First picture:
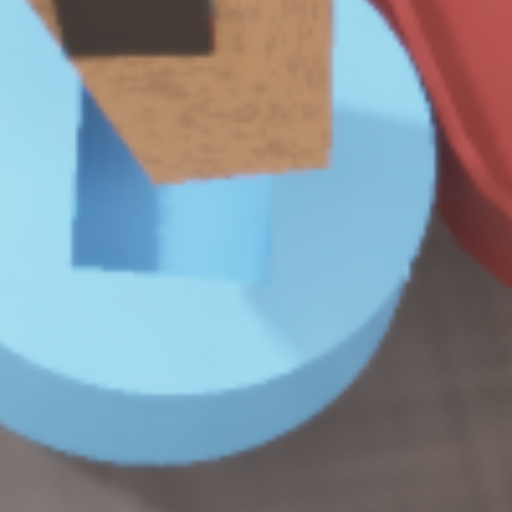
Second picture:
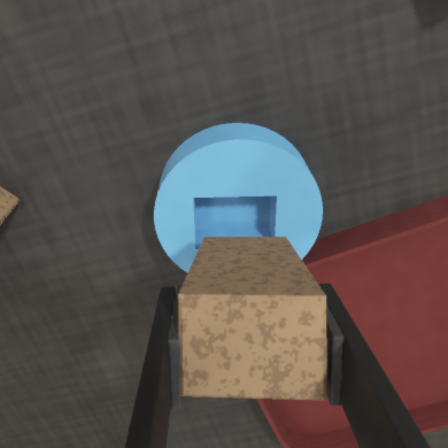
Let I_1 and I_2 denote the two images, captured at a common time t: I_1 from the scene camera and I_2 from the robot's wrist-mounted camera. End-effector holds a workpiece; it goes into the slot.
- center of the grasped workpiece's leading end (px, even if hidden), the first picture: (248, 65)
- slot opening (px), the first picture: (174, 156)
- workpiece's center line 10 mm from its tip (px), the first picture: (227, 32)
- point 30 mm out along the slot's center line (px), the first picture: (203, 45)
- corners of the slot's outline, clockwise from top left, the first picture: (83, 32), (277, 48), (269, 283), (70, 267)
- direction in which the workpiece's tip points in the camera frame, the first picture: [0.40, 0.34, 0.85]
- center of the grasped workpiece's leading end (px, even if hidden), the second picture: (245, 264)
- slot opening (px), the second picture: (234, 223)
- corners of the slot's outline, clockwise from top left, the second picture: (193, 197), (276, 195), (274, 247), (195, 249)
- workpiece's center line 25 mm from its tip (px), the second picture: (246, 281)
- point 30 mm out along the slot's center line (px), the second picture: (239, 264)
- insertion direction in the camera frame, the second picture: [0.00, -0.41, 0.91]
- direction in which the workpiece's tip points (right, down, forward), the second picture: [0.07, -0.02, 1.00]
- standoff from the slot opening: 20.9 mm
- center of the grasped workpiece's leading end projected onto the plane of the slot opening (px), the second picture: (241, 236)
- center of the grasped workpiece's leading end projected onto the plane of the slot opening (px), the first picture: (227, 142)

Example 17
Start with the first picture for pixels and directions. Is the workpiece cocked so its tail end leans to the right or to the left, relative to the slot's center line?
left

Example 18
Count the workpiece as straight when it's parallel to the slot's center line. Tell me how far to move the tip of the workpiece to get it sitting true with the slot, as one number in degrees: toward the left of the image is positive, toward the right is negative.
22°

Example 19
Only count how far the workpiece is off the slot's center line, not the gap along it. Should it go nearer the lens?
Yes

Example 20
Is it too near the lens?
No

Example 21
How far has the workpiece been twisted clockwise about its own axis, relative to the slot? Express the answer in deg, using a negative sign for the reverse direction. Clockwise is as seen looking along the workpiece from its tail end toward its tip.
0

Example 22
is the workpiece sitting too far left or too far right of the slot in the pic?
too far right

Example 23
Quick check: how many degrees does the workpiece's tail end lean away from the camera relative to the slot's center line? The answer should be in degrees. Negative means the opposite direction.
-8

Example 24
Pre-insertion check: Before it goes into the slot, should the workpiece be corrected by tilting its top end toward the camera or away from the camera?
Its top end should be tilted 8° away from the camera.
